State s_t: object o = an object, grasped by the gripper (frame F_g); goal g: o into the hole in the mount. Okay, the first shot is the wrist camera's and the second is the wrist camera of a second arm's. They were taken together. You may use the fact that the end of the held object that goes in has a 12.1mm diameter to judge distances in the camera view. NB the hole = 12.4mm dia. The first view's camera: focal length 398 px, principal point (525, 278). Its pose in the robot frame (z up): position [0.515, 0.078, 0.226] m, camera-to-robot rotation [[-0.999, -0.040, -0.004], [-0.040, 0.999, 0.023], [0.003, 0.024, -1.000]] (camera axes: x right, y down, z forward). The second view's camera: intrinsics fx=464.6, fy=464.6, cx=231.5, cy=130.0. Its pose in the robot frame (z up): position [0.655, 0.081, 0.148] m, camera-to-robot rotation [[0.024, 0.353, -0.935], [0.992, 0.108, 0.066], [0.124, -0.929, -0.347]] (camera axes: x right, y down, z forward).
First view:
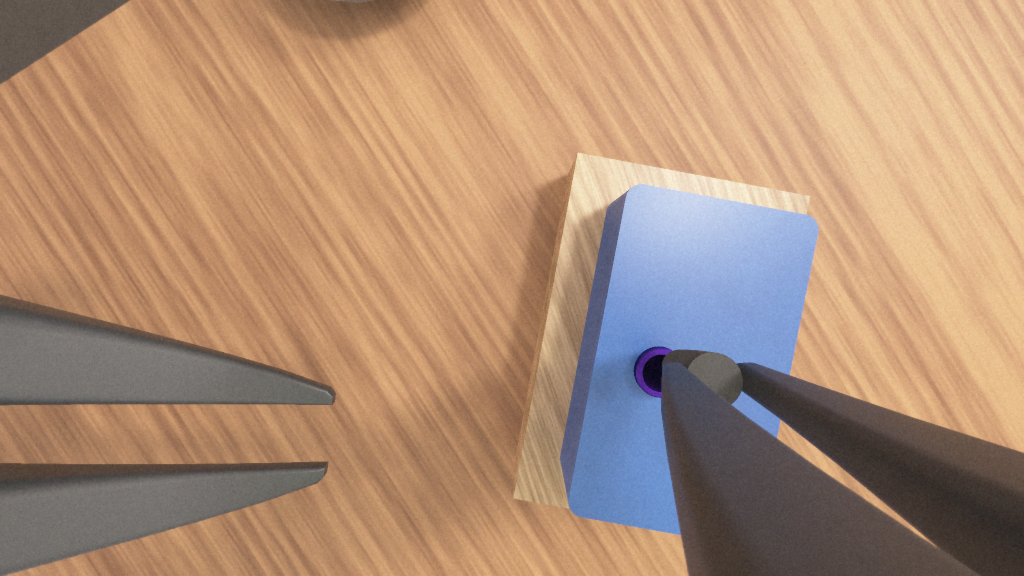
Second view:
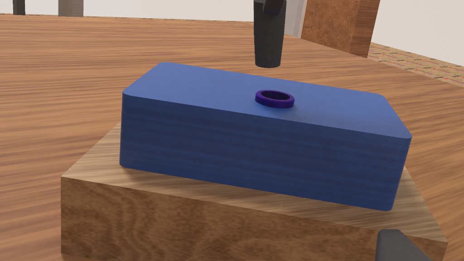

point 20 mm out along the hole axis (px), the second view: (283, 48)
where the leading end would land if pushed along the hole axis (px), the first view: (664, 357)
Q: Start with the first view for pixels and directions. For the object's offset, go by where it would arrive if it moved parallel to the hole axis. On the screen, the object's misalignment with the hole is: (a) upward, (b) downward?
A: (a) upward
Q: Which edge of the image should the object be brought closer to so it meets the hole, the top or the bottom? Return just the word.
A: bottom
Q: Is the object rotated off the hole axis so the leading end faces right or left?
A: right
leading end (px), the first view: (679, 367)
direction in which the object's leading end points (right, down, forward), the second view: [0.00, 0.90, 0.43]
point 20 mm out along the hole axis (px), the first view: (686, 392)
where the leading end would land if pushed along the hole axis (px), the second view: (263, 93)
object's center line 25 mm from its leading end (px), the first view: (713, 380)
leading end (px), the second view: (267, 64)
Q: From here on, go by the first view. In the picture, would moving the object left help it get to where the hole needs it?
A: Yes
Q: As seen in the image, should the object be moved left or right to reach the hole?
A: Left
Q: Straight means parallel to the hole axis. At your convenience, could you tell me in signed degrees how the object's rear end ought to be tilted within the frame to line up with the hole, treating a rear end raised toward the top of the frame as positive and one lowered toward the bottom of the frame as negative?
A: -7°
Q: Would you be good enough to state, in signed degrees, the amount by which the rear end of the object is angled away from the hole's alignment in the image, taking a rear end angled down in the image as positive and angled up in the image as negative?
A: -7°
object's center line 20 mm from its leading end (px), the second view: (269, 15)
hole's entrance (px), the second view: (275, 95)
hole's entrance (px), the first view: (661, 373)
